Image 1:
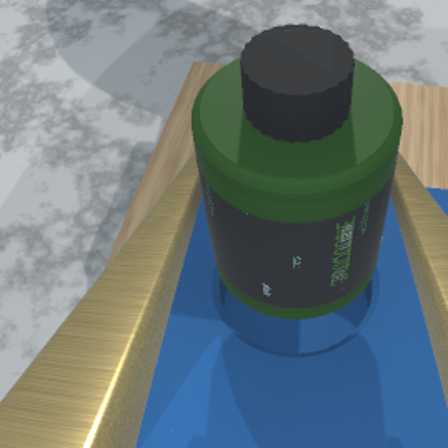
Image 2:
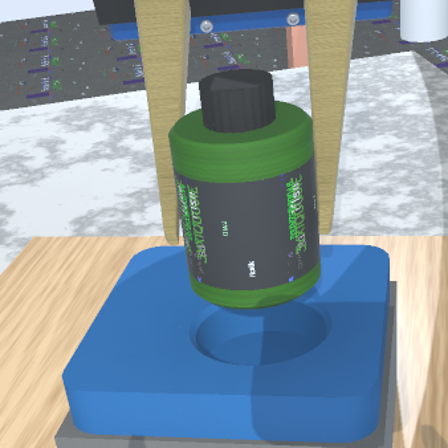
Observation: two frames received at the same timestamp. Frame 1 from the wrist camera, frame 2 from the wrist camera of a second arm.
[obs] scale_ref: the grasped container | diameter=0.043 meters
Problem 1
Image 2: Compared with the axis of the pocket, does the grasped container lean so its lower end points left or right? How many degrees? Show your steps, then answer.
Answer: Lower end at [255, 279]
50 mm back along its center line: [240, 131]
If it were straight, that would be at [241, 131]
The difference has a component of 0.4 px left
At about 3.36 px/mm, that's 0.4 / 3.36 = 0.1 mm
Its top leans asin(0.1 / 50) = 0° that way
Final answer: 0°

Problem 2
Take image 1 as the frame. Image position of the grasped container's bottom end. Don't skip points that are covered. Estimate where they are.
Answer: [295, 251]

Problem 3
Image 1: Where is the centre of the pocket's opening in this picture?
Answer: [295, 281]

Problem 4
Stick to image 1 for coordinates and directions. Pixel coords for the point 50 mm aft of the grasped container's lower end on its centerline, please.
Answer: [296, 115]

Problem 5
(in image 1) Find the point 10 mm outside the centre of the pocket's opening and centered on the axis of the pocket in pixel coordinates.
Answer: [295, 263]

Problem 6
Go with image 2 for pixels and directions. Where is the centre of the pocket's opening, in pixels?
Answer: [260, 325]

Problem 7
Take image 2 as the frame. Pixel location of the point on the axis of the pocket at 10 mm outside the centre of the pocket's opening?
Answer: [257, 299]

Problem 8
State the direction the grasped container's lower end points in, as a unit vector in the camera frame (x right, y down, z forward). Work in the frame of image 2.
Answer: [0.09, 0.83, 0.55]

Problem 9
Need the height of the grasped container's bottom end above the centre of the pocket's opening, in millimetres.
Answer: 17.2 mm

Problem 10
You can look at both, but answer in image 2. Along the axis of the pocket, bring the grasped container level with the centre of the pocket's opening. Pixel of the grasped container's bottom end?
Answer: [260, 324]

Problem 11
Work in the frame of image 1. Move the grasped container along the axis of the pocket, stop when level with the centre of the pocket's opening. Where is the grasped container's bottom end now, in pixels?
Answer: [295, 283]
